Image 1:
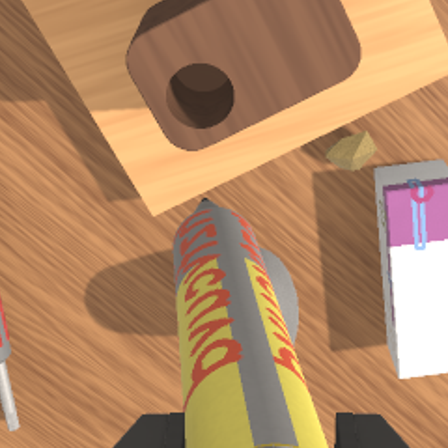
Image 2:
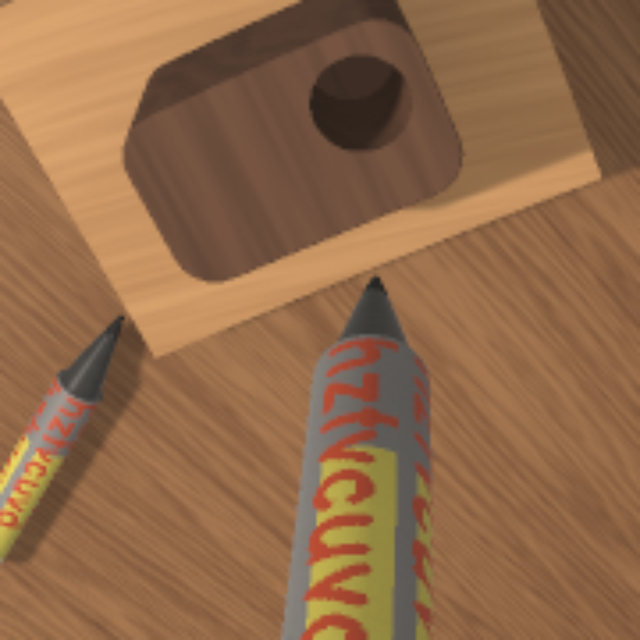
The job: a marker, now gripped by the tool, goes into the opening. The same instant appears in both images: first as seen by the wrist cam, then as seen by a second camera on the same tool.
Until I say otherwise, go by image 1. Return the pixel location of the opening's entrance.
x=200, y=96

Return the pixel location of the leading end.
x=205, y=200

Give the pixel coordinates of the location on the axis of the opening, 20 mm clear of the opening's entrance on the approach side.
x=198, y=116

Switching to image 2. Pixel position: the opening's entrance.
x=361, y=103

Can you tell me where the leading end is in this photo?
x=375, y=280

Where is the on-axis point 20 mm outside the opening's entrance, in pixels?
x=367, y=131

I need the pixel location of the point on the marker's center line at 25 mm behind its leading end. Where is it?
x=371, y=376

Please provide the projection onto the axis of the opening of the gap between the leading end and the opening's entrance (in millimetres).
86.1

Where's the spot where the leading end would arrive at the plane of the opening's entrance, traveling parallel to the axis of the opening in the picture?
x=344, y=114

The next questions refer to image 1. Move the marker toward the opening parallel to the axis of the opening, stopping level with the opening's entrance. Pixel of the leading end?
x=210, y=88

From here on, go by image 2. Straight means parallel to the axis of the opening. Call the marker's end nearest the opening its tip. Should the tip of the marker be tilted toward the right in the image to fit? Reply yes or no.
no

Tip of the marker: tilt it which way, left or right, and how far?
6.2° to the left

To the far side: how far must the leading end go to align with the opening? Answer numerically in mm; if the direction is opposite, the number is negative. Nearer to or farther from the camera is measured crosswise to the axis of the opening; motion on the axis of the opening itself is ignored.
-1.7

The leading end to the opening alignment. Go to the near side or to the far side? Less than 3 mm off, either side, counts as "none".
none

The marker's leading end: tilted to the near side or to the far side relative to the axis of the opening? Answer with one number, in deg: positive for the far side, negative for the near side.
-4.6

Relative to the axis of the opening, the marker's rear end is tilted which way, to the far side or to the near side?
Far side

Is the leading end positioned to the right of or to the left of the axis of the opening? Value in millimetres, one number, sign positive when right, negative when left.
-3.9

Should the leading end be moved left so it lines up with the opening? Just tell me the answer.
No

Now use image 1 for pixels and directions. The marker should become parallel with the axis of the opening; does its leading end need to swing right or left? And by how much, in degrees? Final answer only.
4.4 degrees right

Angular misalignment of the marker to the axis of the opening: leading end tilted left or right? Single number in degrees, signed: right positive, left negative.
-4.4
